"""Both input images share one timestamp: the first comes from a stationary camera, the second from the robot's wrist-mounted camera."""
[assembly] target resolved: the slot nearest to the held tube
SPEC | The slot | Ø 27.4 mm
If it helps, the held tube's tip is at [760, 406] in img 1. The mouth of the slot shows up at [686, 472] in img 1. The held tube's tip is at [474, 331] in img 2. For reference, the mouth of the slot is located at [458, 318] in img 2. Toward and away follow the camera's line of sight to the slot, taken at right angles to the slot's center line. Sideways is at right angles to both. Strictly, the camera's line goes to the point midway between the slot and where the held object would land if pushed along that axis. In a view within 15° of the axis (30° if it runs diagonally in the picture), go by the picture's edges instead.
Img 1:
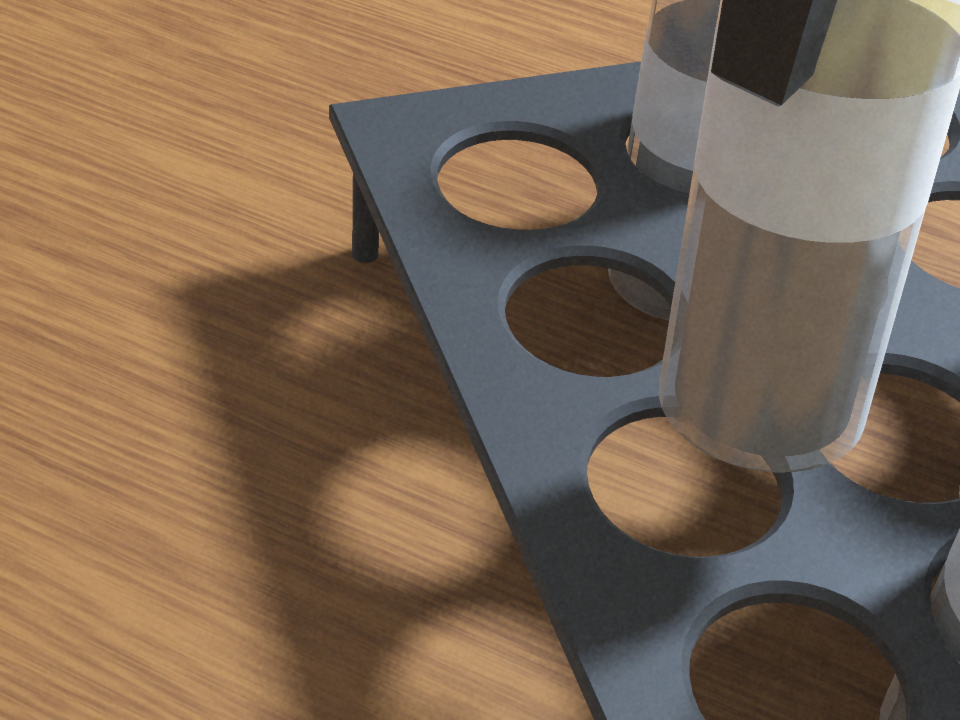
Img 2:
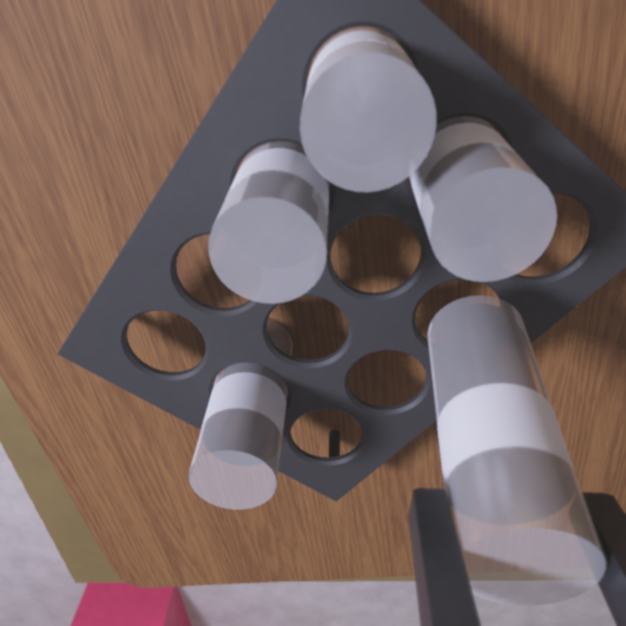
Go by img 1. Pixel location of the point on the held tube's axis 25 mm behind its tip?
[794, 247]

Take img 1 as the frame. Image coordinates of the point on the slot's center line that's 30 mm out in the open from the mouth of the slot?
[724, 313]

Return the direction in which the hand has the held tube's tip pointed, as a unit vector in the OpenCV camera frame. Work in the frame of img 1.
[-0.05, 0.77, 0.63]

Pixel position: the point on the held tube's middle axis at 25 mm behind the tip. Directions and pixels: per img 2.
[488, 394]

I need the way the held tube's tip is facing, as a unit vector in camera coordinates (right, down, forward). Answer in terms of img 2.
[0.10, -0.59, 0.80]

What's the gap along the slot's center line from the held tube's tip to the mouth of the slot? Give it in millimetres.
18 mm

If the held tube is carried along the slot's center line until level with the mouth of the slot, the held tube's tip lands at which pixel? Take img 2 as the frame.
[462, 298]

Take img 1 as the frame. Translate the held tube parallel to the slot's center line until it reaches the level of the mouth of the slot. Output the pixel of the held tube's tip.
[734, 498]

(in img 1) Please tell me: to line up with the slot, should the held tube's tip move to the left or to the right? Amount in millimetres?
7 mm left

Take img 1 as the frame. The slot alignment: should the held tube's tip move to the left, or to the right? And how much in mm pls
7 mm left

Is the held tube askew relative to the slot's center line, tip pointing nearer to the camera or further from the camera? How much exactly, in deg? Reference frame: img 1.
4.4 degrees nearer

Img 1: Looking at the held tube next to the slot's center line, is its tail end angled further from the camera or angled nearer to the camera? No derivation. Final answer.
Further

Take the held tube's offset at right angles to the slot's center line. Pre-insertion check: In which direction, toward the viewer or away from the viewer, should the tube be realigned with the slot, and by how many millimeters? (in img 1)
Away from the viewer, 2 mm

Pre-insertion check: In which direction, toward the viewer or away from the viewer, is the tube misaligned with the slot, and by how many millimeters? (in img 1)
Toward the viewer, 2 mm

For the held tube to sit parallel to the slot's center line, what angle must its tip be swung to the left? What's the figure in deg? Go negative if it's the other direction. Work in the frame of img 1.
2.4

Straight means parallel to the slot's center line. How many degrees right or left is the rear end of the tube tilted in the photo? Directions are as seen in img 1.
2.4° left.
